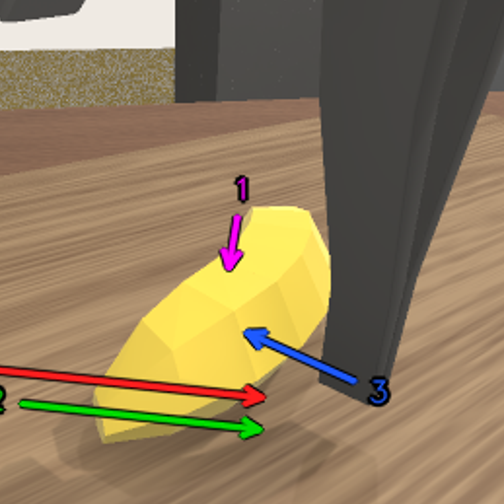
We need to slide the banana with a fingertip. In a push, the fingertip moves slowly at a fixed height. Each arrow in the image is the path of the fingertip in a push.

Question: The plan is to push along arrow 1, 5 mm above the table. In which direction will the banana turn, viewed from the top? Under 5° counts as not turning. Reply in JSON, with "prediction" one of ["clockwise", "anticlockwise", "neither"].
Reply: {"prediction": "neither"}
